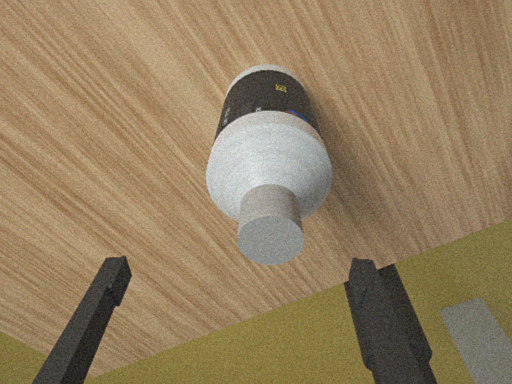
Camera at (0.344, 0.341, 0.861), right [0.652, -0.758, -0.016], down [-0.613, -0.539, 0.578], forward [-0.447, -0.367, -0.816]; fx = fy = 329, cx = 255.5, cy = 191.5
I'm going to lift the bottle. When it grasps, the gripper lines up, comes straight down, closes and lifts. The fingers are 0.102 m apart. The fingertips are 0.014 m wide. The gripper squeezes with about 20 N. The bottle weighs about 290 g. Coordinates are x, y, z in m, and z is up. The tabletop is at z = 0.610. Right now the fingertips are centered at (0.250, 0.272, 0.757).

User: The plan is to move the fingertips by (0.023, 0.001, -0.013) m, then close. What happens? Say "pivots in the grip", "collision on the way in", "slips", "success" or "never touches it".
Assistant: success

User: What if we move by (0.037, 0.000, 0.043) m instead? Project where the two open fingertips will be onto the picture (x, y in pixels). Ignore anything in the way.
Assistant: (141, 308) and (475, 312)
